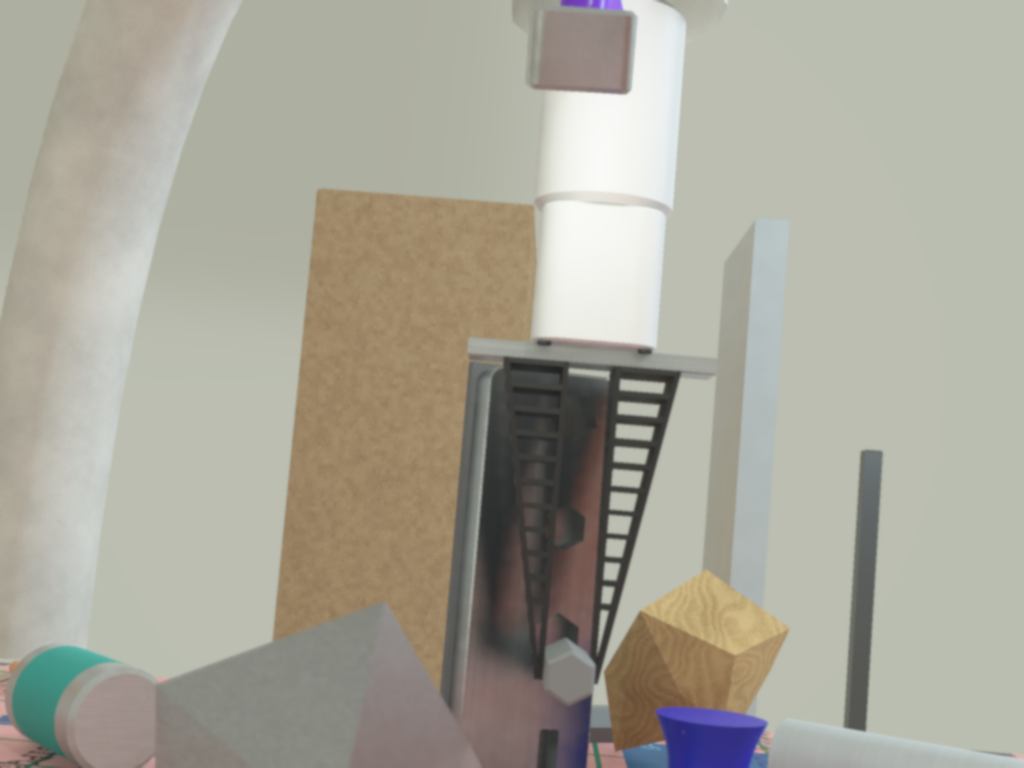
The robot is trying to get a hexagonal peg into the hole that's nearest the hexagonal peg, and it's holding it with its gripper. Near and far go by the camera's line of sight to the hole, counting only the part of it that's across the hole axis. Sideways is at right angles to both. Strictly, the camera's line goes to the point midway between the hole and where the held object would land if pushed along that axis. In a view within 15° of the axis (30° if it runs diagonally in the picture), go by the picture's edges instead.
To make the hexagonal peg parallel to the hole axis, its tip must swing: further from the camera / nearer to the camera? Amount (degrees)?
18° nearer
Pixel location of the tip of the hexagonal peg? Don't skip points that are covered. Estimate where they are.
[563, 663]
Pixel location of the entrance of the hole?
[556, 639]
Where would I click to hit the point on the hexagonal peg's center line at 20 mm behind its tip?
[566, 669]
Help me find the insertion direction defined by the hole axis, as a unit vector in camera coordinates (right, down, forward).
[-0.32, 0.06, 0.94]
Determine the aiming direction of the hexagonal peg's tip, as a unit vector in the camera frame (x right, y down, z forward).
[-0.02, 0.09, 1.00]
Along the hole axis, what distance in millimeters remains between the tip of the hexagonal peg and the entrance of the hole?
10 mm
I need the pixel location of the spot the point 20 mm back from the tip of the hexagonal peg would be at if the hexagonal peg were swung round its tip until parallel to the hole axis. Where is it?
[584, 671]
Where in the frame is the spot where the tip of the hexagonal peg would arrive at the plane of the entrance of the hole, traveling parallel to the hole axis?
[553, 659]
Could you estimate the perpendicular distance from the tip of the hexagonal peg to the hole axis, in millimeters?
7
